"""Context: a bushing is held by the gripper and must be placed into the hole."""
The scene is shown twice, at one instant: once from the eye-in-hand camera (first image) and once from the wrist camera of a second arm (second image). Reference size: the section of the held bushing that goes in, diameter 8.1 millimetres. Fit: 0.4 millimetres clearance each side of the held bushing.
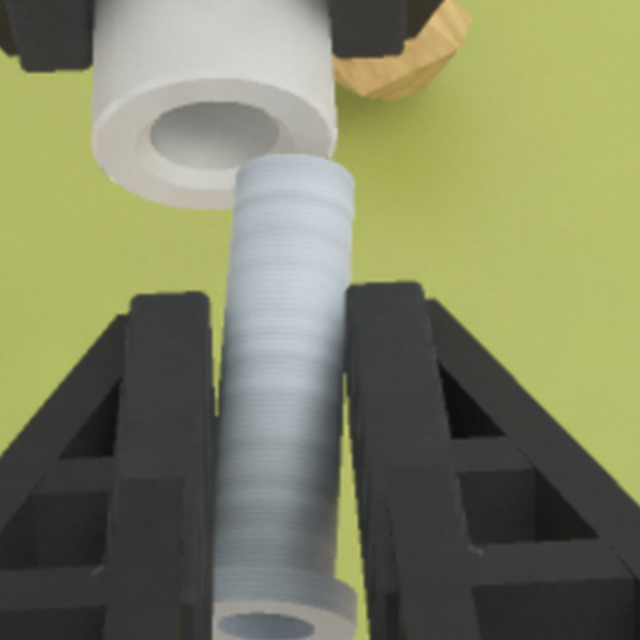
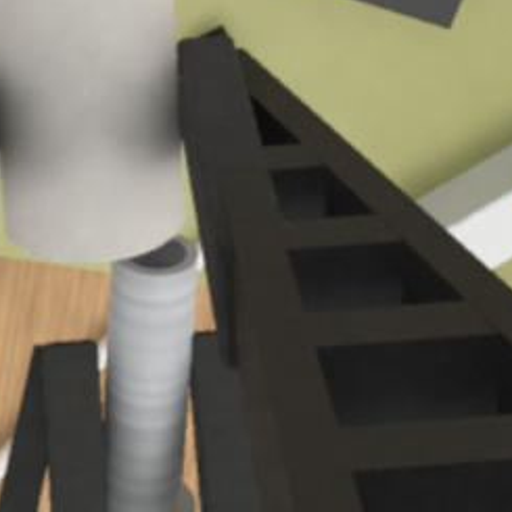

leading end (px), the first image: (294, 181)
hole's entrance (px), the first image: (214, 146)
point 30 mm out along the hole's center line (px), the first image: (223, 568)
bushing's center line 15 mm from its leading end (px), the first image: (281, 393)
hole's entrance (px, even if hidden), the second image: (95, 222)
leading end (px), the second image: (154, 251)
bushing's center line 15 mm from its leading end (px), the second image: (146, 390)
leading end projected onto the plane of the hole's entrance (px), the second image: (153, 219)
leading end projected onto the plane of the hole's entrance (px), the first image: (292, 141)

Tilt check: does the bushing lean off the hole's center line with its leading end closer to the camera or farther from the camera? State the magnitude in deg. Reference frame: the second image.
6° closer

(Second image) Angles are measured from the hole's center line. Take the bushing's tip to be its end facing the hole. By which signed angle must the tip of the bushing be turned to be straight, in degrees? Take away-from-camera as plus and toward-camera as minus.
+6°

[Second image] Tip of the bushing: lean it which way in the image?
Left

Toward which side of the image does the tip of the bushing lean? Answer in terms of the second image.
Right

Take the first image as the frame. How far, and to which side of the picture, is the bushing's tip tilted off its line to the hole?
6° to the right

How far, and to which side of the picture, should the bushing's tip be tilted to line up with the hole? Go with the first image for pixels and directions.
6° to the left
